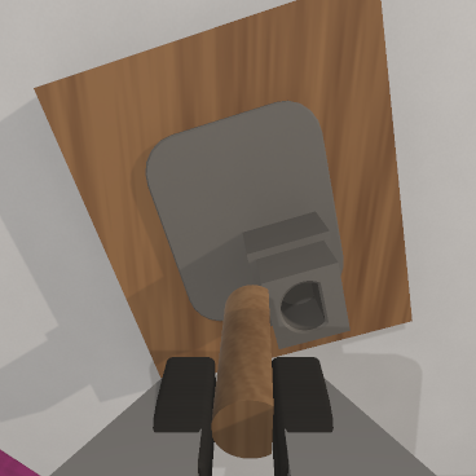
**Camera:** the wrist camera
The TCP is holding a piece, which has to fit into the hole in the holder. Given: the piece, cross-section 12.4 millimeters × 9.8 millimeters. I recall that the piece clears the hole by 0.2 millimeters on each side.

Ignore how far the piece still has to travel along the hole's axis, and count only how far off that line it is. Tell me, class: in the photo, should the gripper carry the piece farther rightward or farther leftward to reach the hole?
It should carry it farther rightward.
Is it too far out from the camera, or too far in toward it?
Too far in toward the camera, 7.4 mm.
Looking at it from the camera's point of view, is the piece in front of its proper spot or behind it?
front
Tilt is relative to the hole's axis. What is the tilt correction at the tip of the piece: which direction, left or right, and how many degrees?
Left, 5°
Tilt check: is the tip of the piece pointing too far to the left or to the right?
right
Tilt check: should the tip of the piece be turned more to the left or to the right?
left
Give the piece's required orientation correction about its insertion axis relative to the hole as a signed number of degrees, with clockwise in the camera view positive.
-15°
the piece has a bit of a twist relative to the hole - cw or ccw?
cw
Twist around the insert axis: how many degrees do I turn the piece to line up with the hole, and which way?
15°, counterclockwise
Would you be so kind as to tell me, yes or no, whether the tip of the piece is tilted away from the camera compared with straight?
No
